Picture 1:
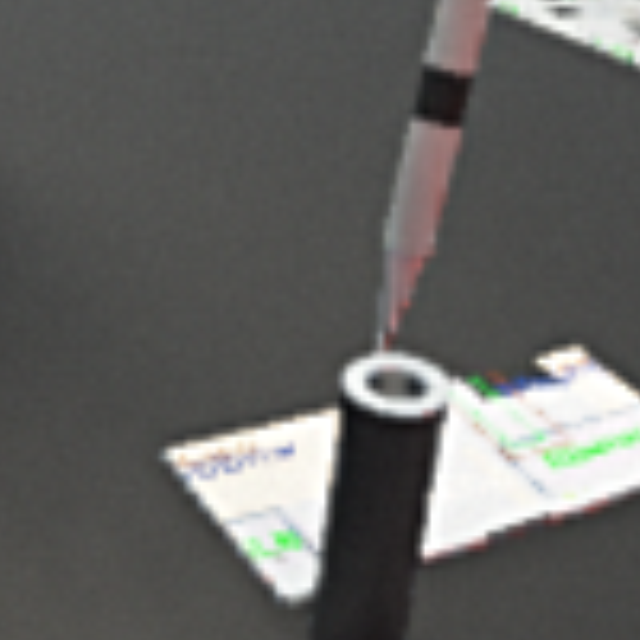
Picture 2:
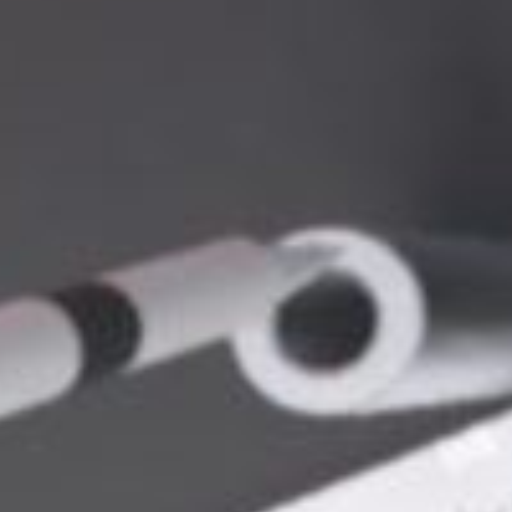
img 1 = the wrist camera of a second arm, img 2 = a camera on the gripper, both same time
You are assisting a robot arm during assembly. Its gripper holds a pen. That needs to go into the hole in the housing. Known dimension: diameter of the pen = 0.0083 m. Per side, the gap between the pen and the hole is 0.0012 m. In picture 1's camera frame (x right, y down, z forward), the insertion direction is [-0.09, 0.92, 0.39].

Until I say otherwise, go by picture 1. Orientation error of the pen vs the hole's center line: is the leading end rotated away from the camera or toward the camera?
Toward

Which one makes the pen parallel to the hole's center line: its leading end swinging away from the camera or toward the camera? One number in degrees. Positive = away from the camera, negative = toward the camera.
+11

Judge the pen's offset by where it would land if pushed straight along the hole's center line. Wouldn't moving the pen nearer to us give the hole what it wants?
No

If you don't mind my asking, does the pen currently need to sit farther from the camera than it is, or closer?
farther

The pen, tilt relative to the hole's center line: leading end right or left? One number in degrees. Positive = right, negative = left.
-5

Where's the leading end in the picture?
(380, 356)

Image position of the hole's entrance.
(397, 382)

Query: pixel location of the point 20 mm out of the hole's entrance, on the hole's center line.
(412, 285)

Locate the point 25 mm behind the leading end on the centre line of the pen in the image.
(413, 218)

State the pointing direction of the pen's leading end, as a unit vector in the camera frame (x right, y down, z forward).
[-0.20, 0.96, 0.21]

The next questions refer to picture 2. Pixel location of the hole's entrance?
(322, 321)

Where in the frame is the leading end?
(342, 249)

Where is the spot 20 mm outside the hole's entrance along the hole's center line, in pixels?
(246, 322)

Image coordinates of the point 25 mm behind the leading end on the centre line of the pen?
(207, 293)

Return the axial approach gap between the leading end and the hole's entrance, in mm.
9.8

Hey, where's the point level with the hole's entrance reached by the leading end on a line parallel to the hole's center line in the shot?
(376, 251)

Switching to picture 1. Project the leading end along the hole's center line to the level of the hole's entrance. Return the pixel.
(372, 403)
